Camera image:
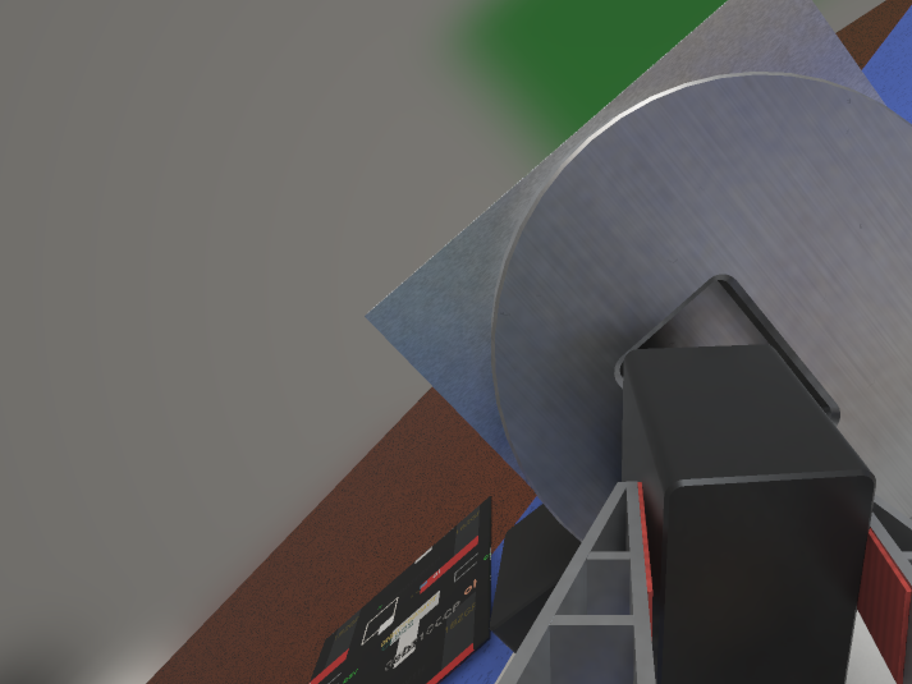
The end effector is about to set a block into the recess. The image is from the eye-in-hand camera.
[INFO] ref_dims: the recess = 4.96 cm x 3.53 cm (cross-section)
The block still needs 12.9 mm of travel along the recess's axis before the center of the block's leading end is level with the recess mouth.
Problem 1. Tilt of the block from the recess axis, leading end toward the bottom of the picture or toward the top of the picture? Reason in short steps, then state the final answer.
Leading end at (695, 441)
50 mm back along its center line: (761, 599)
If it were straight, that would be at (780, 546)
The difference has a component of 54.5 px toward the bottom of the picture
At about 5.59 px/mm, that's 54.5 / 5.59 = 9.7 mm
Its rear end leans asin(9.7 / 50) = 11° that way, so its leading end points toward the top of the picture
=> up
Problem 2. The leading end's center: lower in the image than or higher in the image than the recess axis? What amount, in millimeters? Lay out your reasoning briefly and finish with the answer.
Leading end at (695, 441), recess at (730, 394)
Gap along the axis ≈ 12.9 mm
Pushed straight in, it lands at (681, 423)
Its miss has a component of 26.6 px toward the bottom of the picture
Scale that way ≈ 3.85 px/mm
Offset = 26.6 / 3.85 = 6.9 mm
=> 6.9 mm lower
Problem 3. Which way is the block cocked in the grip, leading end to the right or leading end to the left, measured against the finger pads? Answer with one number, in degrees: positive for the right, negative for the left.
-6
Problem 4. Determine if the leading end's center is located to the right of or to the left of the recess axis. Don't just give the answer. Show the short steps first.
Leading end at (695, 441), recess at (730, 394)
Gap along the axis ≈ 12.9 mm
Pushed straight in, it lands at (681, 423)
Its miss has a component of 49.4 px to the left
Scale that way ≈ 3.85 px/mm
Offset = 49.4 / 3.85 = 12.8 mm
=> left
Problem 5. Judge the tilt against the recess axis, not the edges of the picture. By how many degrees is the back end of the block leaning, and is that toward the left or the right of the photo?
3°, toward the left.
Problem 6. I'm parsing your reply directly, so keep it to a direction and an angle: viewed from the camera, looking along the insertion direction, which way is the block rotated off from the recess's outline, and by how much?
clockwise 39°
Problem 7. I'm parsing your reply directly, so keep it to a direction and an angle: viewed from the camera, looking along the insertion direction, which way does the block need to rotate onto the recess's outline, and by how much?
counterclockwise 39°
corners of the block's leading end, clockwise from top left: (626, 351), (773, 345), (757, 522), (623, 531)
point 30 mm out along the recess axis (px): (777, 435)
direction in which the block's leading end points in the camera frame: [-0.11, -0.33, 0.94]
